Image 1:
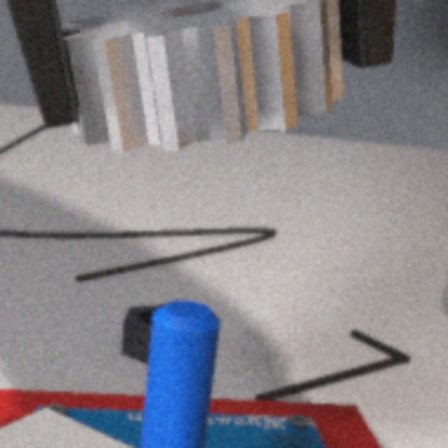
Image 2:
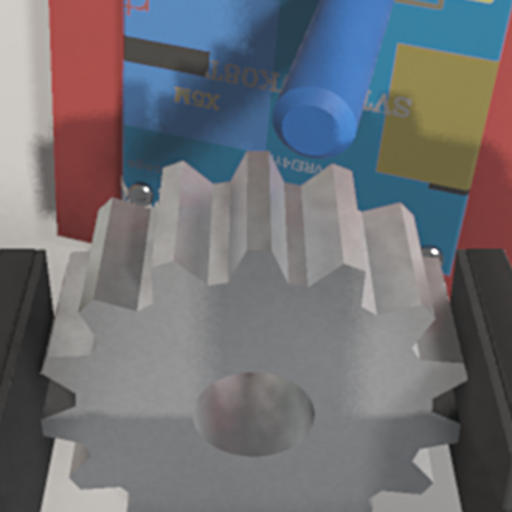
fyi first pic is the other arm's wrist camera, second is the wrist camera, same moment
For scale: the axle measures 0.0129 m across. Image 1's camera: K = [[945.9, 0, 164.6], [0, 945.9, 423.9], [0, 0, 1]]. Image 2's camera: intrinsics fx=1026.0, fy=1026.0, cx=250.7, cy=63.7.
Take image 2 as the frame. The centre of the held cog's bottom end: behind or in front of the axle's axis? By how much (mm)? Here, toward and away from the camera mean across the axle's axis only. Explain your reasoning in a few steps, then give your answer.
Image 2: leading end at (253, 307), axle at (310, 130)
Image 1: leading end at (206, 111), axle at (188, 308)
Let g be the gap along the axis, d the offset away from image 2's camera, and s the offset to the right in image 2
s ≈ 0.7 mm
In image 2 it looks 22.6 mm out along the axis: 0.58 g + 0.82 d = 22.6
In image 1 it looks 33.8 mm out along the axis: 0.93 g + 0.36 d + 0.01 s = 33.8
Solving: g = 35.3 mm, d = 2.6 mm
So: 2.6 mm behind
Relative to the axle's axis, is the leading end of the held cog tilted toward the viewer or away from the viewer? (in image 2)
away
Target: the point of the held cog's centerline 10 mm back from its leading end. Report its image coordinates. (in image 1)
(199, 50)
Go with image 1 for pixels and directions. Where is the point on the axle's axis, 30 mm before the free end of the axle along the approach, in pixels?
(206, 145)
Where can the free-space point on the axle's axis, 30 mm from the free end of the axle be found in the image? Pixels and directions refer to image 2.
(263, 262)
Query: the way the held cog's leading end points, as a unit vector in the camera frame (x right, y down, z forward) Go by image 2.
[0.00, -0.50, 0.86]
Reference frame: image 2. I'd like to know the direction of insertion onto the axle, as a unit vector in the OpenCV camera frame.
[0.24, -0.49, 0.84]
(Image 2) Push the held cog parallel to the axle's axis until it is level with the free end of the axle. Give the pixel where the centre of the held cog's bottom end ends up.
(310, 146)
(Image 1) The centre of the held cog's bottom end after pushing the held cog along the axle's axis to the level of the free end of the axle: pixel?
(185, 303)
